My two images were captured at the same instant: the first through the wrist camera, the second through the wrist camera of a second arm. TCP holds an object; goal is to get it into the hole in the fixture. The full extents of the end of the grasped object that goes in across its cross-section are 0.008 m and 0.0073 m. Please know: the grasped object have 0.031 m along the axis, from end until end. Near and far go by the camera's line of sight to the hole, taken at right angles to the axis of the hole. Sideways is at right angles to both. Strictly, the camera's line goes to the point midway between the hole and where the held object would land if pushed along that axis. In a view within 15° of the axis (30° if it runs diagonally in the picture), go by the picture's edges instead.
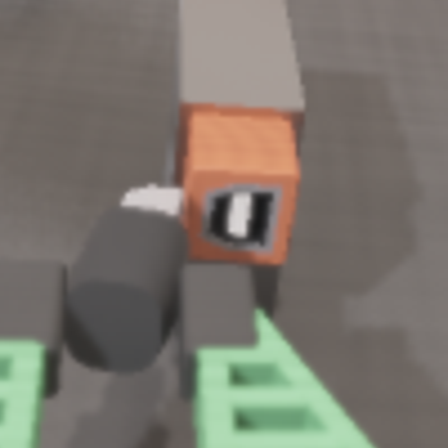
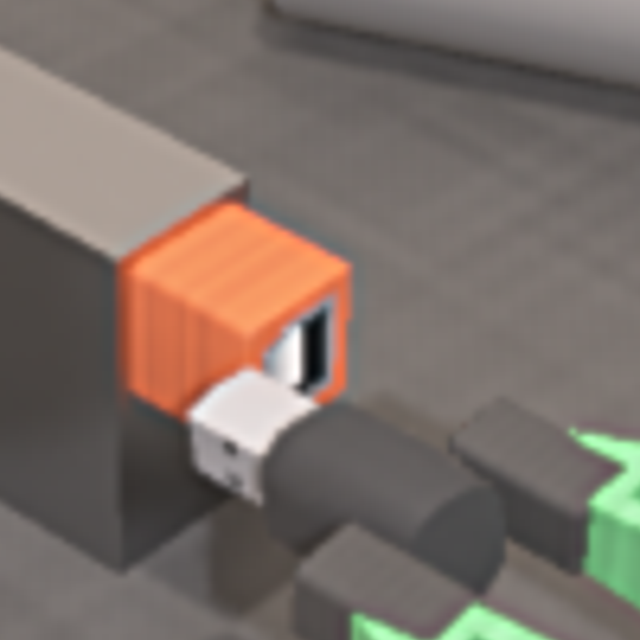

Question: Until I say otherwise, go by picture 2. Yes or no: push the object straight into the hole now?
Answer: No. Tilt the object's tail end 11.8 degrees away from the viewer, pivoting on its tip. Twist it 2.3 degrees clockwise, as seen from its tail end. Move the object 8.0 mm toward the top of the picture and 8.0 mm away from the viewer. Then push it straight in.
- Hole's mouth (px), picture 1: [240, 217]
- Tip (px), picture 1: [154, 214]
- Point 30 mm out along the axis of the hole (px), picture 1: [249, 366]
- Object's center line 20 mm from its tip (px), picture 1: [128, 282]
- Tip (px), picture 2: [222, 422]
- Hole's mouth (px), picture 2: [298, 361]
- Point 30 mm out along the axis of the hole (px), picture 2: [558, 505]
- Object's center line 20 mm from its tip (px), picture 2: [372, 505]
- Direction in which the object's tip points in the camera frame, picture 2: [-0.68, -0.29, 0.68]
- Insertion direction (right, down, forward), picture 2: [-0.77, -0.37, 0.51]
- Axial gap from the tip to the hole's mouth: 1.0 mm
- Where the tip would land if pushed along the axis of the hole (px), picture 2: [214, 417]
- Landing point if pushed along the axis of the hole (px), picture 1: [154, 210]
